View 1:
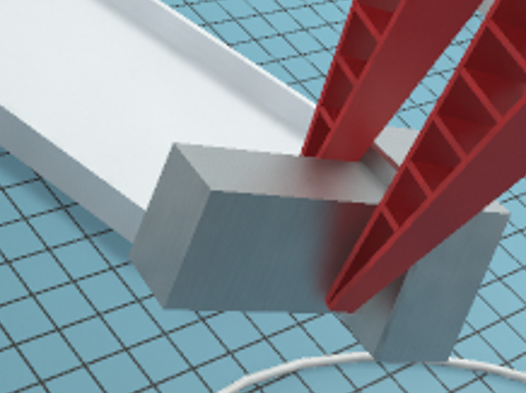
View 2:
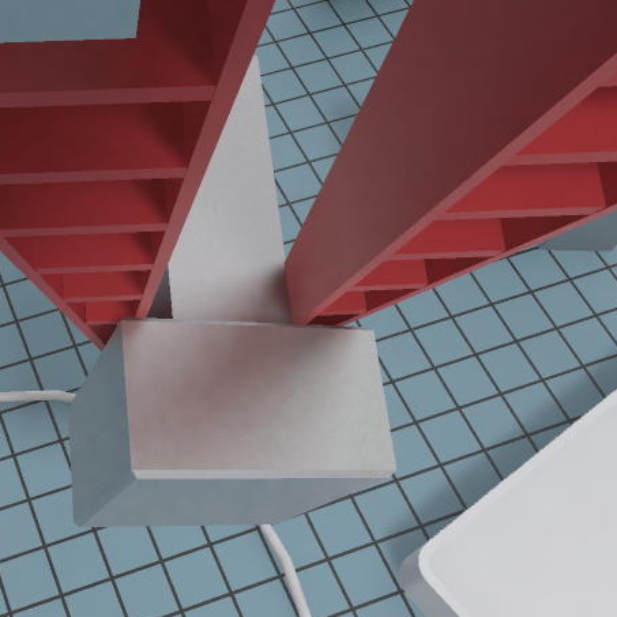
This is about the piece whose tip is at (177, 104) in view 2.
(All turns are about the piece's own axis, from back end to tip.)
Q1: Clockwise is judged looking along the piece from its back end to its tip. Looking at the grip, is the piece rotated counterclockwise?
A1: no
